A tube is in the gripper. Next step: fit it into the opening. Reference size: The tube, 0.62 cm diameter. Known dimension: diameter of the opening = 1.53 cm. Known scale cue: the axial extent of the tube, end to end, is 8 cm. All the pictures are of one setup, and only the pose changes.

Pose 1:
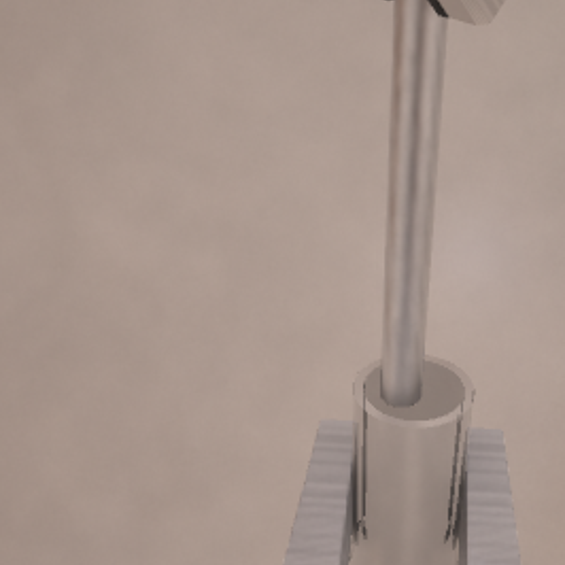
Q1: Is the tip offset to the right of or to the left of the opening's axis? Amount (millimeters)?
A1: Left, 2.0 mm
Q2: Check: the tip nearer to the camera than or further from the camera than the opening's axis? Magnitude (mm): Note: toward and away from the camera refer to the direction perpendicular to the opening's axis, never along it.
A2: Nearer, 2.2 mm
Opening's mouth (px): (414, 388)
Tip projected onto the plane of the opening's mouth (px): (400, 396)

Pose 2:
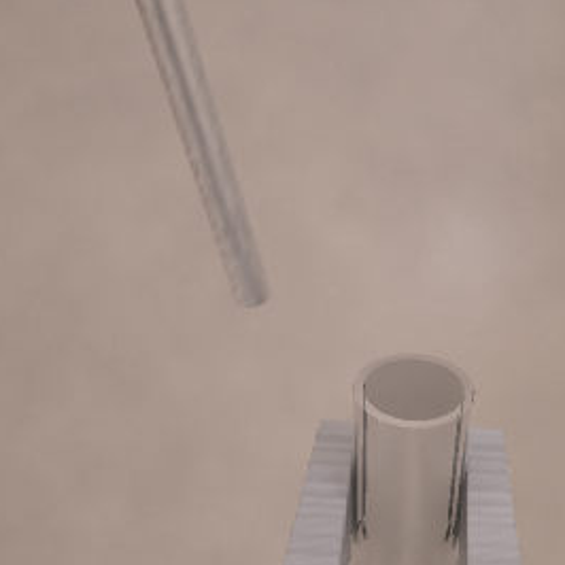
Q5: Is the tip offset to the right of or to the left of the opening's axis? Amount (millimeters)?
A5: Left, 25.0 mm
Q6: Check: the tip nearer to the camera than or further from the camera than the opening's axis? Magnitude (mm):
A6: Further, 23.5 mm
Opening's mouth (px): (414, 388)
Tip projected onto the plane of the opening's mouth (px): (254, 304)

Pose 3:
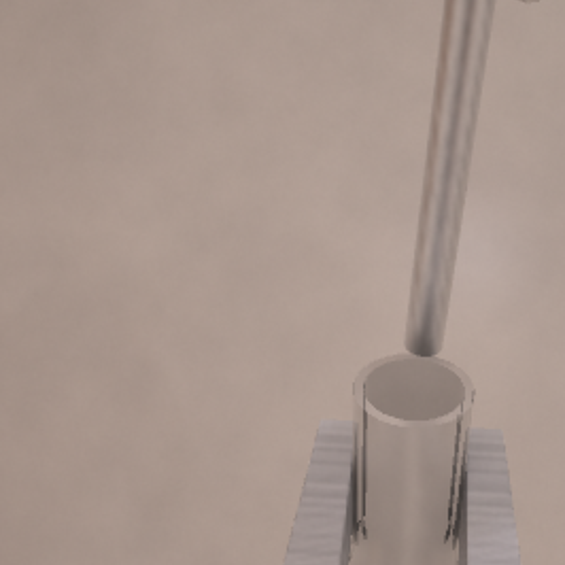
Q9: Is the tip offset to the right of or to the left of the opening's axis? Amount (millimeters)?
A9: Right, 1.0 mm
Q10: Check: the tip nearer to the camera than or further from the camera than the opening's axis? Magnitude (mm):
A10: Further, 9.3 mm
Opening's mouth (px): (414, 388)
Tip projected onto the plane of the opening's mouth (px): (422, 353)

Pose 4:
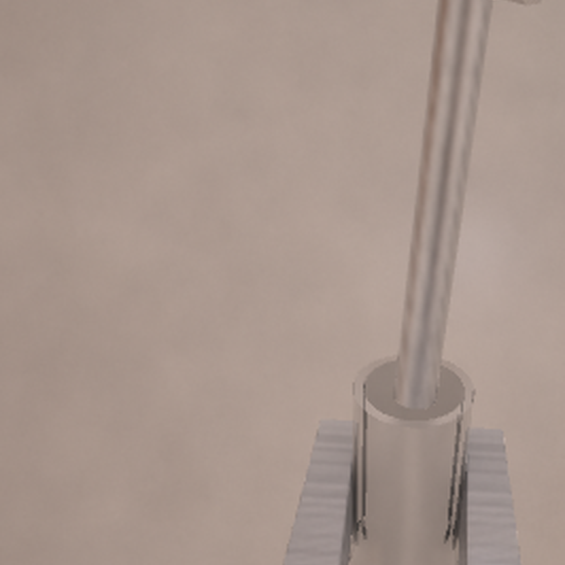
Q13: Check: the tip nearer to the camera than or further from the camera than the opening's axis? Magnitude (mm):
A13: Nearer, 5.3 mm
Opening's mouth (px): (414, 388)
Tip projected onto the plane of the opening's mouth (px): (414, 410)

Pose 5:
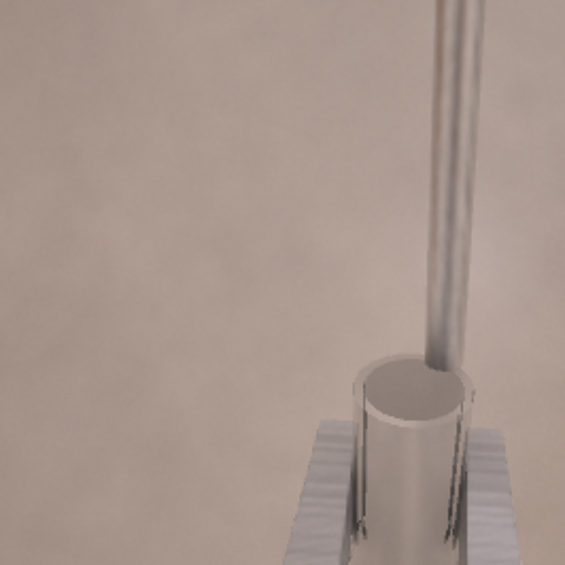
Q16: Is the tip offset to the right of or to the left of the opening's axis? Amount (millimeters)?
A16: Right, 4.3 mm
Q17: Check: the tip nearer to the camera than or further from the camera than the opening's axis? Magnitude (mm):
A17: Further, 6.3 mm
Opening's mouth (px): (414, 388)
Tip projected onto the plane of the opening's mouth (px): (443, 366)

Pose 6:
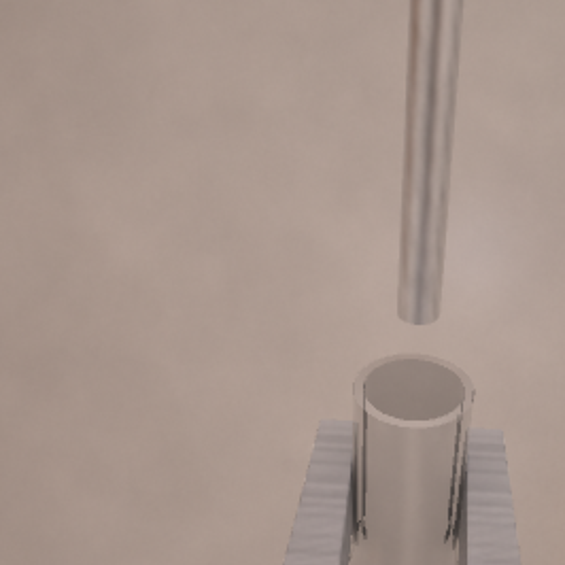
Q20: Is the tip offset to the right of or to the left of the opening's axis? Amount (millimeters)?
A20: 0.0 mm
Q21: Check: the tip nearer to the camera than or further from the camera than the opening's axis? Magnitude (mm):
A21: 0.0 mm
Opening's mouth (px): (414, 388)
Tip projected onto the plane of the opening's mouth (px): (414, 388)

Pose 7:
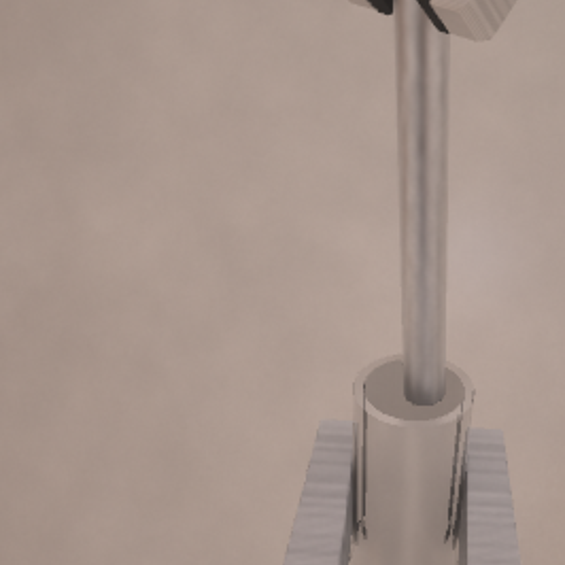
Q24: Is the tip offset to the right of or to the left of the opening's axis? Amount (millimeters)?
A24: Right, 1.6 mm
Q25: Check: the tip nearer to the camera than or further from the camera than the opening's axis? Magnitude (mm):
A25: Nearer, 1.2 mm
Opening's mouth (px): (414, 388)
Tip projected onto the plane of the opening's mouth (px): (424, 394)

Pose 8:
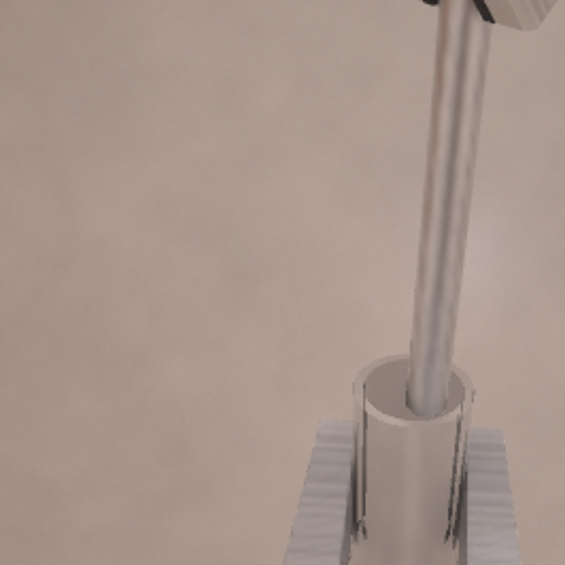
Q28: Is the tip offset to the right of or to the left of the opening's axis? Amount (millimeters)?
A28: Right, 1.9 mm
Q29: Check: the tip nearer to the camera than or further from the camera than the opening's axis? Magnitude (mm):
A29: Nearer, 3.9 mm
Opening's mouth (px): (414, 388)
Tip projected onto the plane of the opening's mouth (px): (426, 405)
